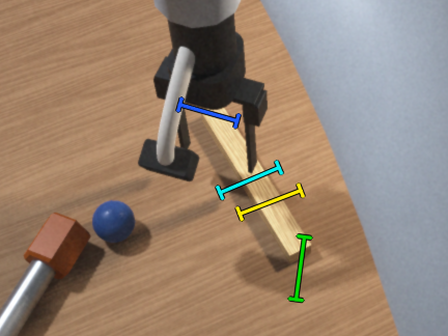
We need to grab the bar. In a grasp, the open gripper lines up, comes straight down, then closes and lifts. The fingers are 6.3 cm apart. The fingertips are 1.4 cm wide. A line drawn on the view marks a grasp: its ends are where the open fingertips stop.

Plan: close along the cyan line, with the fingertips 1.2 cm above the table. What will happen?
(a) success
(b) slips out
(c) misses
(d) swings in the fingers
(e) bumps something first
a
